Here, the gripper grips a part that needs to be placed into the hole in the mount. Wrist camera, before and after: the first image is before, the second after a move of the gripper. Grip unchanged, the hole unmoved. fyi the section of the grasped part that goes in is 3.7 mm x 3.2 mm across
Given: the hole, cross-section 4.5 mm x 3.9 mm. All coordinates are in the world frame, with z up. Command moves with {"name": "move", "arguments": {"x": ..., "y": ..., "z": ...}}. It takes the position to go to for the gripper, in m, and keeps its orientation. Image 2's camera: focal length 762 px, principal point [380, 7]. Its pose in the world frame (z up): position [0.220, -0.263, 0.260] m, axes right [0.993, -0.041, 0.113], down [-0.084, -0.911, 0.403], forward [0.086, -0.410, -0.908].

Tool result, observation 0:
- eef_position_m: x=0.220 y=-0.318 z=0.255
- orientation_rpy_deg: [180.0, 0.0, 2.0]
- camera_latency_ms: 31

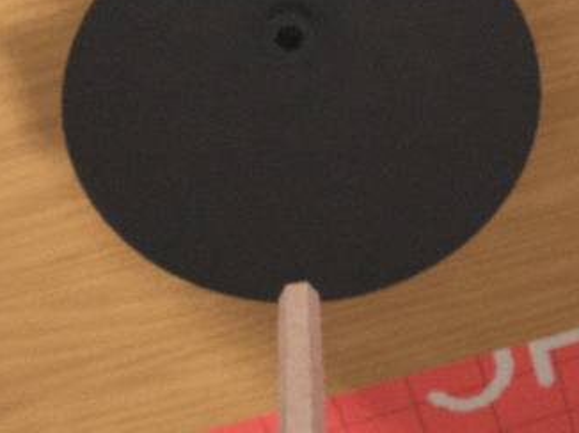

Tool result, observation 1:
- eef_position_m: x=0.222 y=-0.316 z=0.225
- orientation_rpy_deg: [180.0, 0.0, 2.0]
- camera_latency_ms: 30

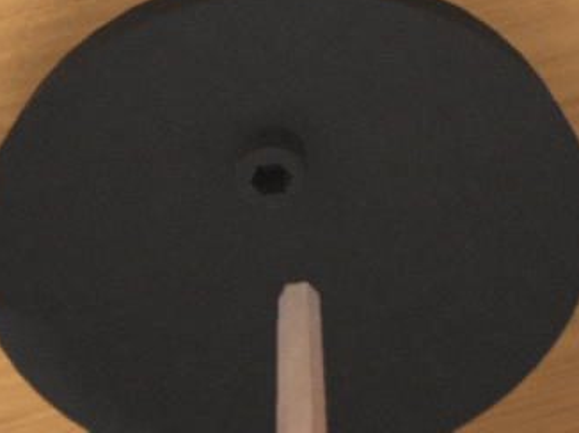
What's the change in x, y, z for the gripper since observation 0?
x=0.002 y=0.002 z=-0.030
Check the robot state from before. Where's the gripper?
x=0.222 y=-0.316 z=0.225
